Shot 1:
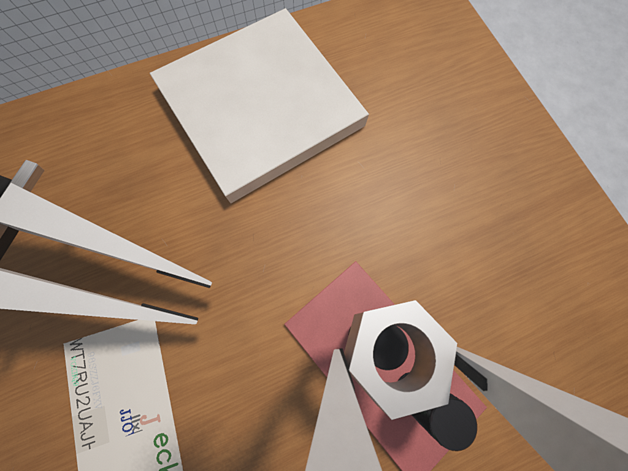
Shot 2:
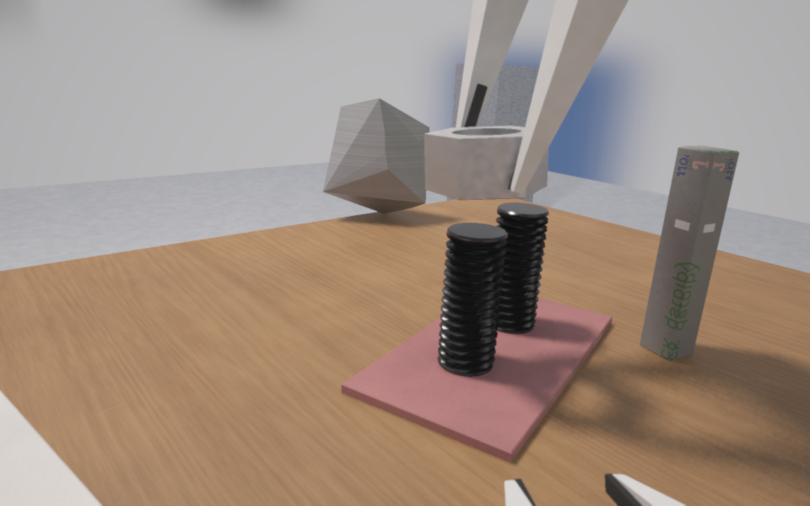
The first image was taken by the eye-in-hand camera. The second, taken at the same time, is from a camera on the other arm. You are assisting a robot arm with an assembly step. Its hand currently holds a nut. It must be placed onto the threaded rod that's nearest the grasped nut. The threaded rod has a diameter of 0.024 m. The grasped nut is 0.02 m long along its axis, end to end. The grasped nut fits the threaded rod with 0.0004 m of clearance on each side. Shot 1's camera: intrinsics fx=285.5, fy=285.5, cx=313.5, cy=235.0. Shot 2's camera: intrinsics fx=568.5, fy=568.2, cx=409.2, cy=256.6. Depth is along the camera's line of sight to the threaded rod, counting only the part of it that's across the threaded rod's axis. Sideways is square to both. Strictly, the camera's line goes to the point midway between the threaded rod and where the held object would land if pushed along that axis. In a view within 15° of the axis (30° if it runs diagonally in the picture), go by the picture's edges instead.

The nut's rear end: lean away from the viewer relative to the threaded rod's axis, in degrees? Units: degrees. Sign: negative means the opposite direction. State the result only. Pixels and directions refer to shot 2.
0

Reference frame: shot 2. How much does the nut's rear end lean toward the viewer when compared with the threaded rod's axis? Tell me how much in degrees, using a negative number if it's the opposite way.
0

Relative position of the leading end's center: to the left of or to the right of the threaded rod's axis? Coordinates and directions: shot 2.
Right

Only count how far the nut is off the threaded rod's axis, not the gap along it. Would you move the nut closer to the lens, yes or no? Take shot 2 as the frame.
No

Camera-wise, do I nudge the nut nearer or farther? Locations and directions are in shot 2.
farther
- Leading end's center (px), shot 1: (388, 352)
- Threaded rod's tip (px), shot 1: (387, 346)
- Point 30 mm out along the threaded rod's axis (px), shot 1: (407, 356)
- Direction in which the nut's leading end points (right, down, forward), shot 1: [-0.06, 0.31, 0.95]
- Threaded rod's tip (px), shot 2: (477, 230)
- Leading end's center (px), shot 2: (486, 188)
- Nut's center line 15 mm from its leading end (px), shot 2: (486, 146)
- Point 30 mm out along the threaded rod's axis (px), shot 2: (484, 151)
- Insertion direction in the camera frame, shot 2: [-0.05, 0.95, 0.32]
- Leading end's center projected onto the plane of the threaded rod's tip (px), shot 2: (482, 233)
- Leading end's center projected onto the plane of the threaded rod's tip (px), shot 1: (378, 346)
